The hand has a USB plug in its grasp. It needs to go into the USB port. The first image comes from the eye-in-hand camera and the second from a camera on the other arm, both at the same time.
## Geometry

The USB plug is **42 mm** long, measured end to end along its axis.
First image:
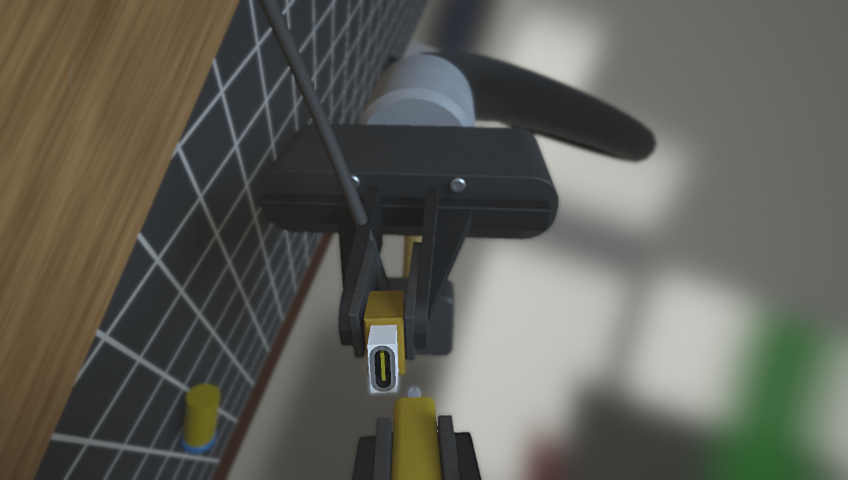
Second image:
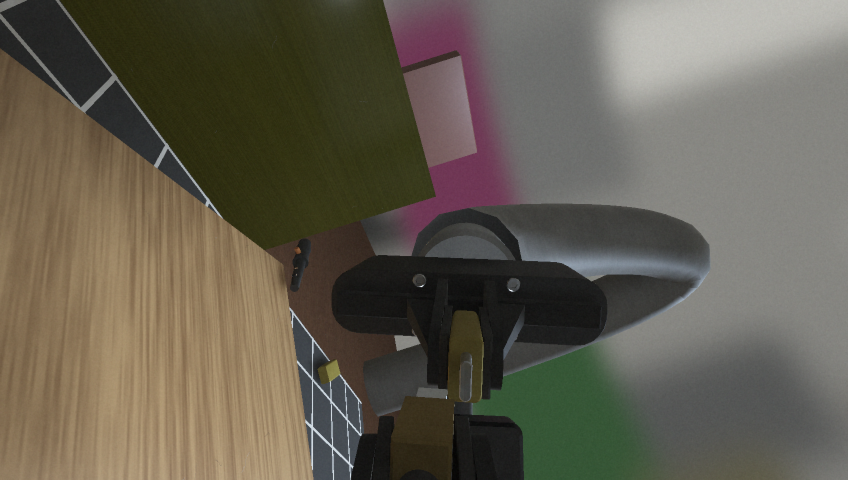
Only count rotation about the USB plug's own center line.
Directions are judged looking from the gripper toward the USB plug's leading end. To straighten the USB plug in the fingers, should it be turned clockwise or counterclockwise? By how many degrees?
0 degrees
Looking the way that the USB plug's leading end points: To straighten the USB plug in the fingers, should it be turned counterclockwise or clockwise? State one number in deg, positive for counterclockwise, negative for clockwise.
0
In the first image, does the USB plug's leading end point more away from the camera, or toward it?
Away
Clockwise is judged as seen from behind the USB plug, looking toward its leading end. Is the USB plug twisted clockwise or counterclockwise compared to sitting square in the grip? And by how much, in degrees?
0 degrees
